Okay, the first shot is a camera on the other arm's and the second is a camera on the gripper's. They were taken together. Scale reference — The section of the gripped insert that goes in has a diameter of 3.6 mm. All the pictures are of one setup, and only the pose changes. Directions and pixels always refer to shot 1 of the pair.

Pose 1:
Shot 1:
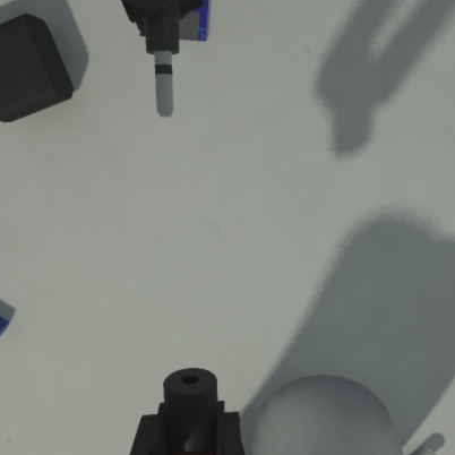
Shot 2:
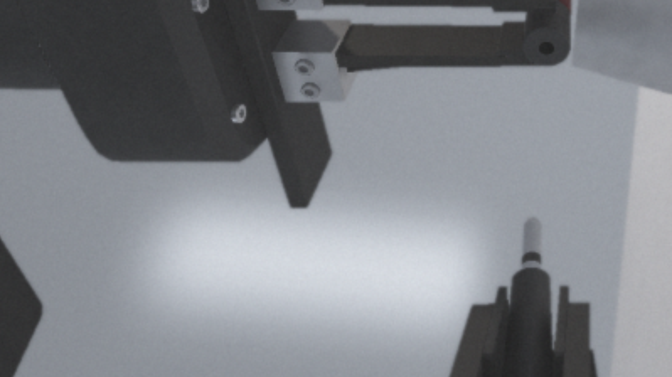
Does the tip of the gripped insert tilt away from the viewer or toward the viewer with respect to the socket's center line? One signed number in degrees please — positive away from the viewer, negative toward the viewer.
-2

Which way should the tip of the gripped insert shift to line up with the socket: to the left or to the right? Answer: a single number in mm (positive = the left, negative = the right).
-2.9
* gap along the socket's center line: 60.0 mm

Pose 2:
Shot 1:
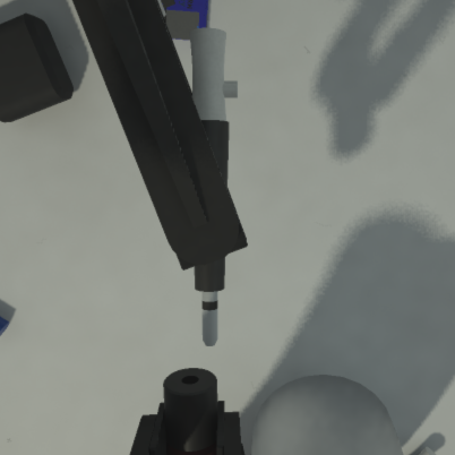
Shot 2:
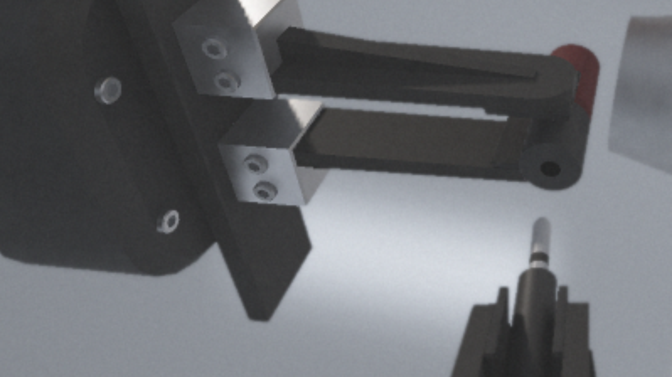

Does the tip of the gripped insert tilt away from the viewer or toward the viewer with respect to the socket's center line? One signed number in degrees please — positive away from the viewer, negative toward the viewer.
-6

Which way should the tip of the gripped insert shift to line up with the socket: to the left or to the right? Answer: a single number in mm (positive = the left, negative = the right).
+4.9
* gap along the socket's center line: 8.7 mm

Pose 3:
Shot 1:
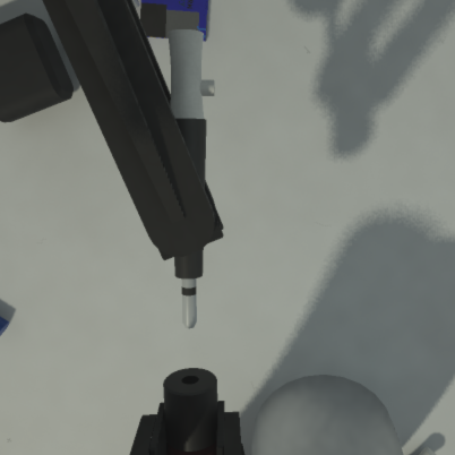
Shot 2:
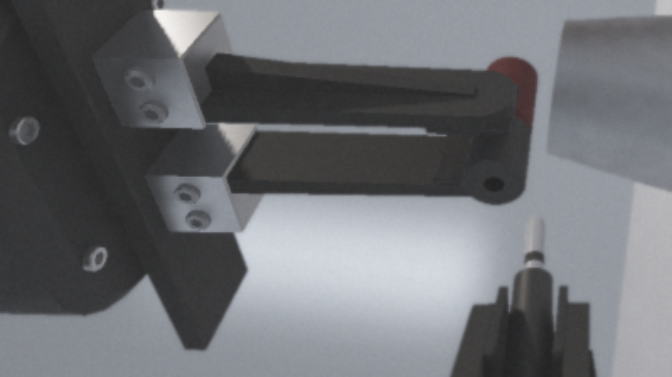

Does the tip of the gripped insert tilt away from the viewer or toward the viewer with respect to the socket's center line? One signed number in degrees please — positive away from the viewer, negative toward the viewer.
-2

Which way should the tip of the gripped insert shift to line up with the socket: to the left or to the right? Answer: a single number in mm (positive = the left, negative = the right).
+0.4
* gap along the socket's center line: 9.3 mm
